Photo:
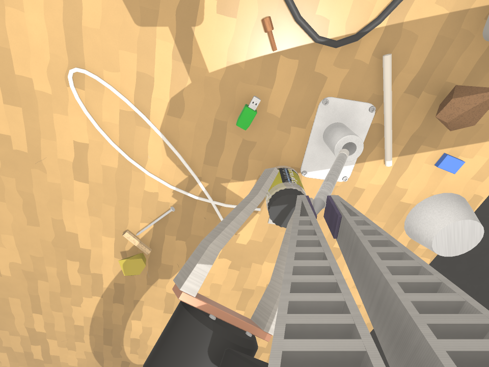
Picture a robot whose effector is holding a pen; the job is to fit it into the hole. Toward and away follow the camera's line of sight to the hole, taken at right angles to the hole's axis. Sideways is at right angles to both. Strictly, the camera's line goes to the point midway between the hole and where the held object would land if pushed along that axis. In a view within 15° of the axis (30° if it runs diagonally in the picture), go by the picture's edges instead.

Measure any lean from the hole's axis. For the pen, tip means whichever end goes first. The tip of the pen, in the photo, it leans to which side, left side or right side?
right

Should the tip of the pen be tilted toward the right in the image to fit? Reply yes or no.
no

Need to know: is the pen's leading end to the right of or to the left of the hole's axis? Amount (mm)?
5.5 mm left

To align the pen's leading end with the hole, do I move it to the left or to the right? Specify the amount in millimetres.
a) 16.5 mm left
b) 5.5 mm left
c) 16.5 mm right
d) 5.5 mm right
d

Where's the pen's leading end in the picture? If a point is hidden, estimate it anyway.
[344, 152]

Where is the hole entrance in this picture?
[349, 149]

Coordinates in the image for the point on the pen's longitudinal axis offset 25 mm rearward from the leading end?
[339, 162]

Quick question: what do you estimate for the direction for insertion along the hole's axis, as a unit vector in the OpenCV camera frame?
[0.00, -0.49, 0.87]

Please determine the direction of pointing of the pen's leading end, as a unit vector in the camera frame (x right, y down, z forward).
[0.47, -0.44, 0.77]

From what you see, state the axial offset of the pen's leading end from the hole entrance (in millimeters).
4.0

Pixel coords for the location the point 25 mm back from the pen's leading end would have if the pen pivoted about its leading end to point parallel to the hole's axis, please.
[354, 163]

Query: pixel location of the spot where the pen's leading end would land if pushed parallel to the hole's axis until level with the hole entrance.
[343, 151]
